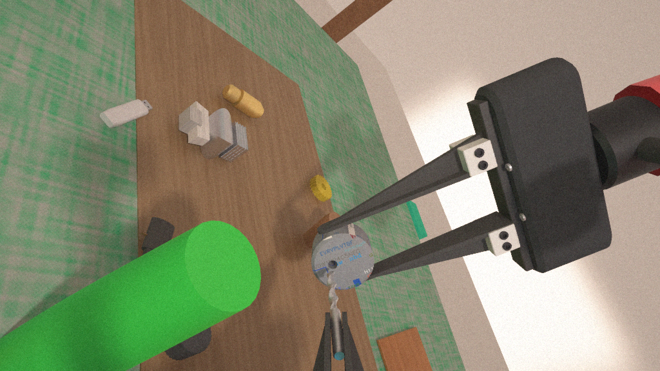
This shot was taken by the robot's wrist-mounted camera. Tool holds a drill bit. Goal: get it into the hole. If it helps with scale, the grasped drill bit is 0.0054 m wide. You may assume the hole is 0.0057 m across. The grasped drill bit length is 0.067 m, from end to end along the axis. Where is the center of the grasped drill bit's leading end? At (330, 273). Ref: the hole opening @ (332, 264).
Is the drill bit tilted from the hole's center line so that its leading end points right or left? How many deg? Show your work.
Leading end at (330, 273)
50 mm back along its center line: (336, 329)
If it were straight, that would be at (332, 329)
The difference has a component of 4.0 px right
At about 2.17 px/mm, that's 4.0 / 2.17 = 1.8 mm
Its back end leans asin(1.8 / 50) = 2° that way, so its leading end points left
Answer: 2 degrees left

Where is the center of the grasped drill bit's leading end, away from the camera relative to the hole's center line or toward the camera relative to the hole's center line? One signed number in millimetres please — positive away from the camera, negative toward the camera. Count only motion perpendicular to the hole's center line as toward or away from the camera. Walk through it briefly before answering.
Leading end at (330, 273), hole at (332, 264)
Gap along the axis ≈ 8.5 mm
Pushed straight in, it lands at (330, 266)
Its miss has a component of 1.3 px away from the camera
Scale that way ≈ 1.47 px/mm
Offset = 1.3 / 1.47 = 0.9 mm
Answer: 0.9

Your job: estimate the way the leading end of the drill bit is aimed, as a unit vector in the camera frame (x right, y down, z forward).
[-0.05, -0.29, 0.95]
